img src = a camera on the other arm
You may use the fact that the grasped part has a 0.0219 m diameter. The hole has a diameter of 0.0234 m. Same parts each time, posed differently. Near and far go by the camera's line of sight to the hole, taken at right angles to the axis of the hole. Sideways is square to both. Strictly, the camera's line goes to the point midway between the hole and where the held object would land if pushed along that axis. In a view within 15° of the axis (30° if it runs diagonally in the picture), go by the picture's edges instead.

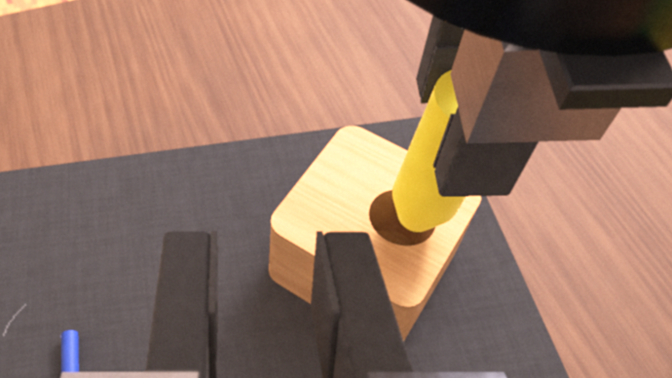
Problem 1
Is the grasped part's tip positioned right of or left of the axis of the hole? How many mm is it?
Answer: 4 mm right
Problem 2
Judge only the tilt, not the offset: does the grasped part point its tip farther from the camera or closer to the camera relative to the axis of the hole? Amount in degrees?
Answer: 1° farther
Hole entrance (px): [402, 216]
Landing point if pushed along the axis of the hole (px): [414, 219]
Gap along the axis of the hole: 2 mm

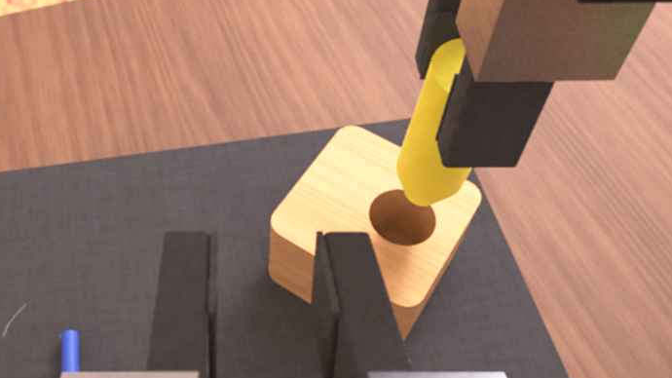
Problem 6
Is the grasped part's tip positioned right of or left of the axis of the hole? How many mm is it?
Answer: 3 mm right
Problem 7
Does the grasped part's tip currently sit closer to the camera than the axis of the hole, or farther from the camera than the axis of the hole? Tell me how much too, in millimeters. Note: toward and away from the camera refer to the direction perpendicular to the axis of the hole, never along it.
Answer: 5 mm farther
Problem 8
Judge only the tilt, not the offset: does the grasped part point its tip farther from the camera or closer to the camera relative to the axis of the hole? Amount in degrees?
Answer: 4° farther
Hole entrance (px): [402, 216]
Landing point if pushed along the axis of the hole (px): [415, 207]
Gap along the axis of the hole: 11 mm

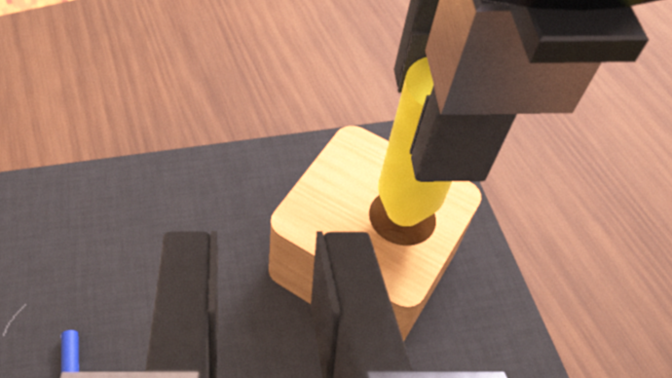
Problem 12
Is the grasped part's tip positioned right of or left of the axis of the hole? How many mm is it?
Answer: 0 mm
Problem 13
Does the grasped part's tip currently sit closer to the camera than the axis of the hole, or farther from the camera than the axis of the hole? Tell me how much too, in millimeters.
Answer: 0 mm
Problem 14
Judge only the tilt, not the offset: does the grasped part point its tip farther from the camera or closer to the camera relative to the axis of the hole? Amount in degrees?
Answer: 0°
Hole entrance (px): [402, 216]
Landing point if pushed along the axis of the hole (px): [402, 216]
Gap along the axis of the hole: 4 mm

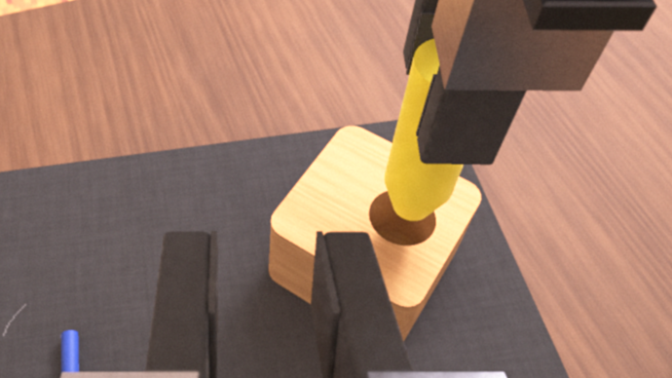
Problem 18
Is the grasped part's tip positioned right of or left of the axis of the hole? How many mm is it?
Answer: 2 mm right
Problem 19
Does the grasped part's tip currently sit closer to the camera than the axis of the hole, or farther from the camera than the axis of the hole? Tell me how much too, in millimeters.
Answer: 1 mm closer
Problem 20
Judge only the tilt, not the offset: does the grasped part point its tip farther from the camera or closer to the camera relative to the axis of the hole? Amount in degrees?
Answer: 3° closer
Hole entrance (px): [402, 216]
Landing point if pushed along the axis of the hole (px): [406, 220]
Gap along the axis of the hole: 9 mm

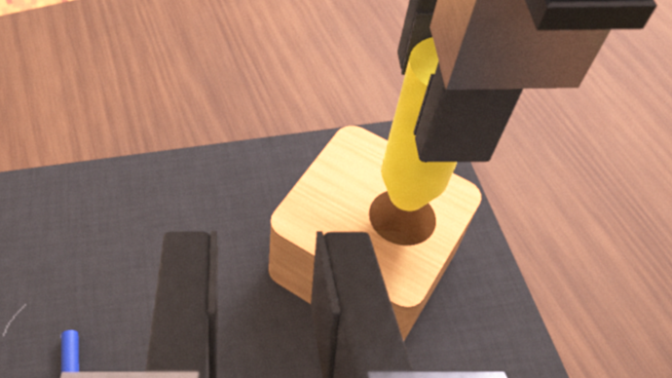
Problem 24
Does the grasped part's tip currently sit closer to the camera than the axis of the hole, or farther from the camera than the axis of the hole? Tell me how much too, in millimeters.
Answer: 4 mm farther
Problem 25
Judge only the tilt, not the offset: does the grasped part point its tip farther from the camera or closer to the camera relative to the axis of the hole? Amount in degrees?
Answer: 0°
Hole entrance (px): [402, 216]
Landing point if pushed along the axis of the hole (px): [403, 207]
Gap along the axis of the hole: 7 mm

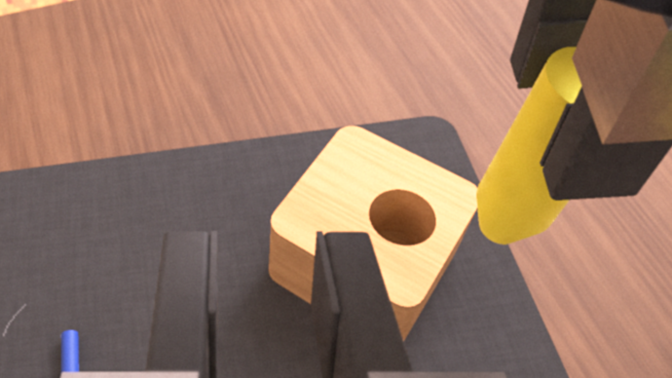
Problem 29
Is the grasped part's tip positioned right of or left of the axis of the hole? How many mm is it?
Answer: 29 mm right
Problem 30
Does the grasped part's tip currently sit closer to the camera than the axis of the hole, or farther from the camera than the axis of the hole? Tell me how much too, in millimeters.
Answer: 6 mm closer
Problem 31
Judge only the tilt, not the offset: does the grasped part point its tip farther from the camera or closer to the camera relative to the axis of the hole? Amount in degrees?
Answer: 2° closer
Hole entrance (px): [402, 216]
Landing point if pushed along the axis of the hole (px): [477, 266]
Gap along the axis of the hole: 25 mm

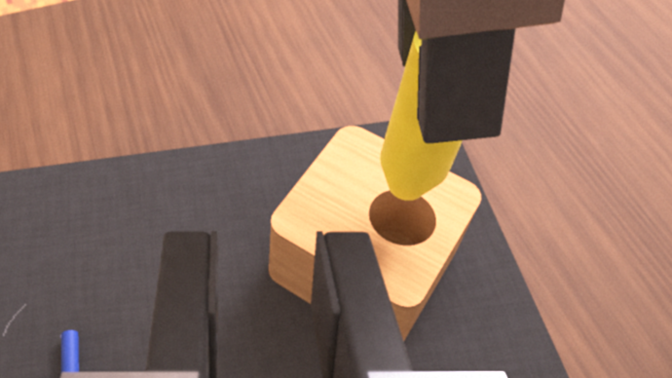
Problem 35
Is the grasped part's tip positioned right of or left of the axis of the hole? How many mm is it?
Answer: 2 mm left
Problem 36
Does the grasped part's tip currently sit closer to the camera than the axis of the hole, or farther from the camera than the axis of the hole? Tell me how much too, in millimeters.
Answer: 2 mm farther
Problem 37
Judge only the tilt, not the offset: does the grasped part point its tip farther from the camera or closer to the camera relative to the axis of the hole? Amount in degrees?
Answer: 1° closer
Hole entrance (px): [402, 216]
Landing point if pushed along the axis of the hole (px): [398, 209]
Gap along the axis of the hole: 15 mm

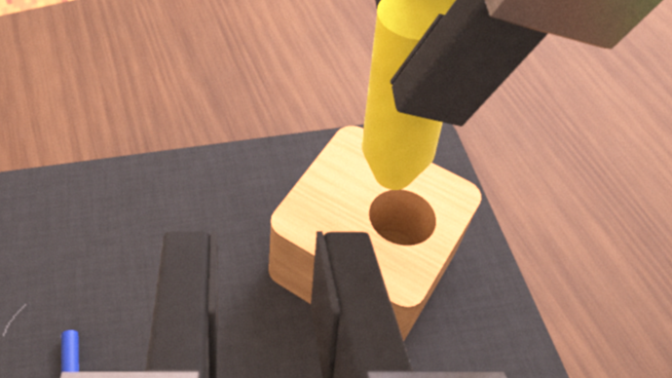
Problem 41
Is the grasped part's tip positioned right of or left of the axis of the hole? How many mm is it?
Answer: 7 mm left
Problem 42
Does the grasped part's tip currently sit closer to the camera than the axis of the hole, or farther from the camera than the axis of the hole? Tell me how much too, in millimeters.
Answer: 3 mm closer
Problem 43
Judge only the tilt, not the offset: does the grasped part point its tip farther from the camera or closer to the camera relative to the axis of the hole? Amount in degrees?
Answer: 3° closer
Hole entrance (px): [402, 216]
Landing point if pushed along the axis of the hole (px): [381, 217]
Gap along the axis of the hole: 25 mm
